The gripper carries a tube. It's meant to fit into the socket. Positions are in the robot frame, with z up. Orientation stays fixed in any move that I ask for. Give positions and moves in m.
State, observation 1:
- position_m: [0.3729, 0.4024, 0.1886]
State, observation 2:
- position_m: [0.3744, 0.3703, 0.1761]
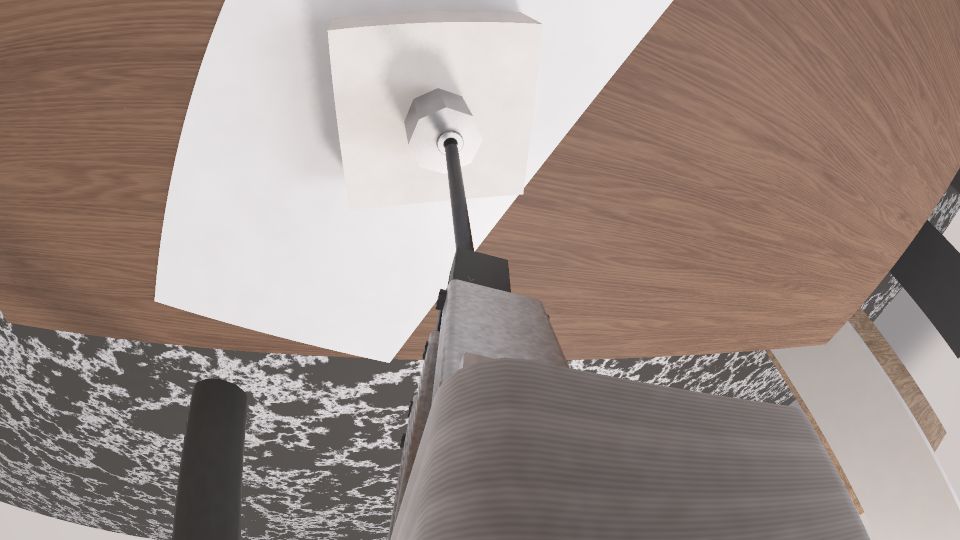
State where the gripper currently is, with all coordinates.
[0.3744, 0.3703, 0.1761]
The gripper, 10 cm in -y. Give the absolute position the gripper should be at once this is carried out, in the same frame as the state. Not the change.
[0.3744, 0.2703, 0.1761]
